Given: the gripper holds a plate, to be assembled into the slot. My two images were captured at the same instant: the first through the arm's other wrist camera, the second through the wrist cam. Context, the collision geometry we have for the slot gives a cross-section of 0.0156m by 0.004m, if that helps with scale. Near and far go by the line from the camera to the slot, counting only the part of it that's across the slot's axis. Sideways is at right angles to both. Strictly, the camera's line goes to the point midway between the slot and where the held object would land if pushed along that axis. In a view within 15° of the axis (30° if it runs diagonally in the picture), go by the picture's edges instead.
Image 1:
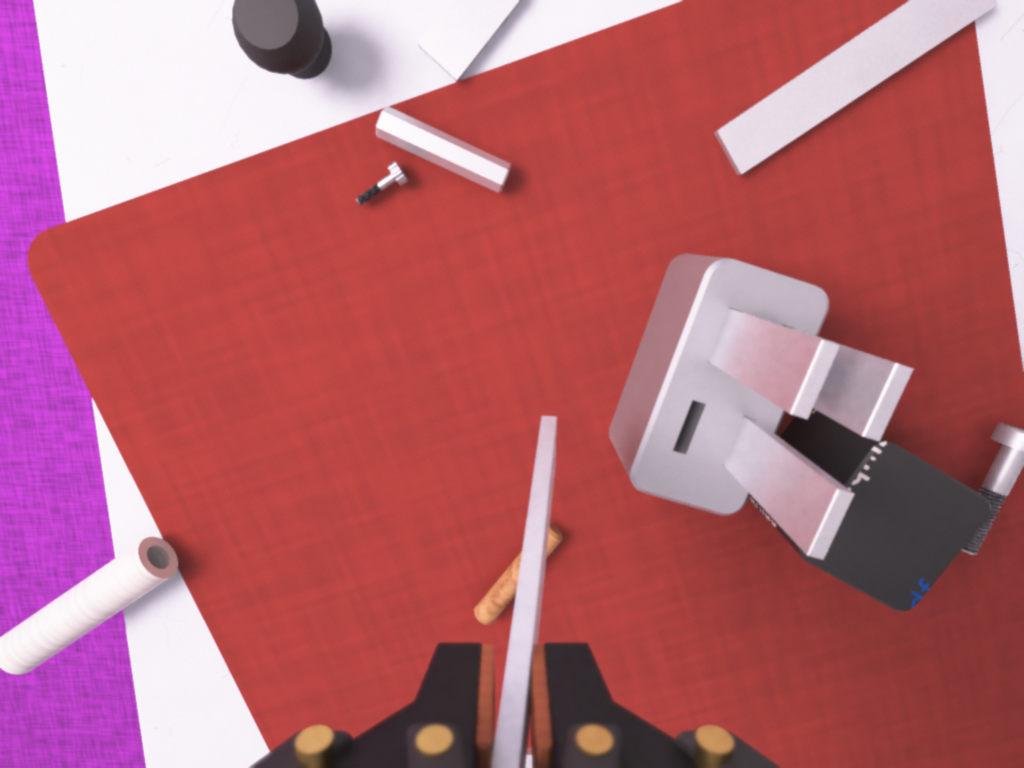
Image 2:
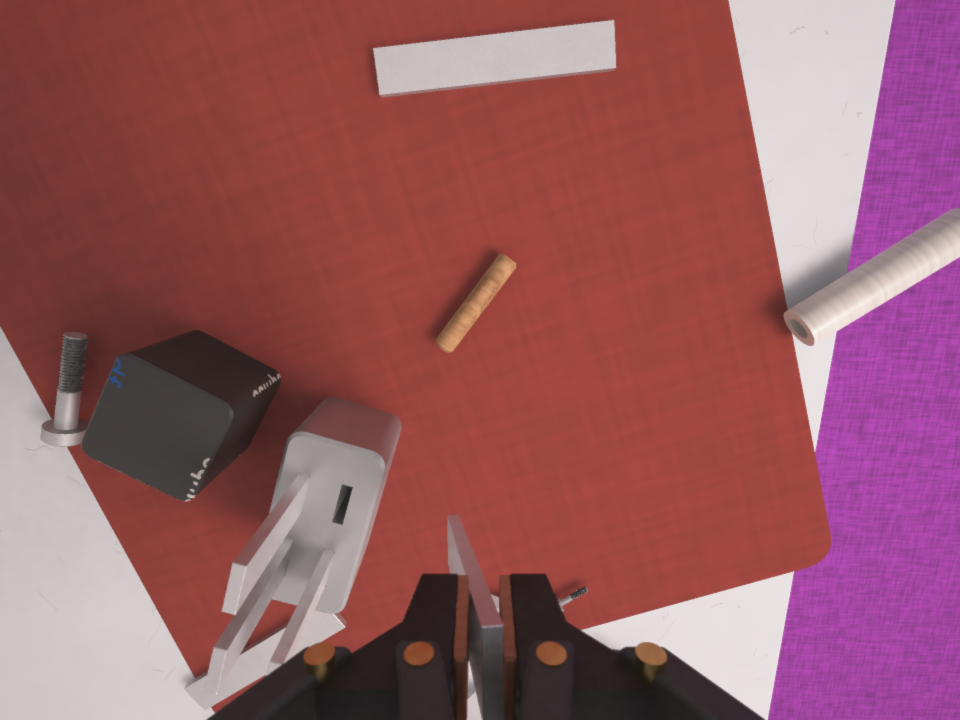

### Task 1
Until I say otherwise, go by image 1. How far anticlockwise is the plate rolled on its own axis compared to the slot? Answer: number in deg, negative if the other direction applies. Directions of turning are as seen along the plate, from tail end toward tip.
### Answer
17

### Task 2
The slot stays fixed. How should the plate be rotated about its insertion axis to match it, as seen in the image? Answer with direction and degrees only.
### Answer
clockwise 17 degrees

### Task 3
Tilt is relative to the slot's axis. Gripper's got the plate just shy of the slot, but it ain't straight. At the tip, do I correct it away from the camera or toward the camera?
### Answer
Away

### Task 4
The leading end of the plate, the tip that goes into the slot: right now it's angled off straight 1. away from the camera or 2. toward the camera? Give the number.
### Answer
2

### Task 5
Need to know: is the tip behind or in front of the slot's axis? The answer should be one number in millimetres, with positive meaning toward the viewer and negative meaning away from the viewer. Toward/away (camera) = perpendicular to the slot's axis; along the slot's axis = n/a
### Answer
22.5

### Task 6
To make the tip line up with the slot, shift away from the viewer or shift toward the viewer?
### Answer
Away

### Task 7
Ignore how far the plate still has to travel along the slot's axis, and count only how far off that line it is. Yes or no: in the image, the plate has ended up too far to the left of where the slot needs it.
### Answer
Yes

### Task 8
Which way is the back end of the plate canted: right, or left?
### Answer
It's canted left.
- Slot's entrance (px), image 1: (689, 427)
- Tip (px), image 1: (548, 440)
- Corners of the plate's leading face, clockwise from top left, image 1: (541, 415), (556, 416), (555, 464), (541, 463)
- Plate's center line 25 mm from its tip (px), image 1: (540, 509)
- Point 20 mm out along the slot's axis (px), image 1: (711, 451)
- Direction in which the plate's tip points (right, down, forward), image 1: [0.13, -0.53, 0.84]
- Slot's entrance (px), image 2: (342, 504)
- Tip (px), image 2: (453, 539)
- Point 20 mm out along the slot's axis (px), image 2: (326, 536)
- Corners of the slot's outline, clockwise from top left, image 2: (341, 484), (352, 487), (342, 525), (331, 522)
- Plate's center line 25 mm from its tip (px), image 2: (460, 562)
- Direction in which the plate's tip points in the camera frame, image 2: [-0.13, 0.08, 0.99]
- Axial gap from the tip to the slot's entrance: 18.0 mm
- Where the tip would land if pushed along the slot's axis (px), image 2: (455, 510)
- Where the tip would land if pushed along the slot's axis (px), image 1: (544, 419)

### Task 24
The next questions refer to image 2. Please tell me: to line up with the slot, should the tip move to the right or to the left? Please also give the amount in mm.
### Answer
39.4 mm left
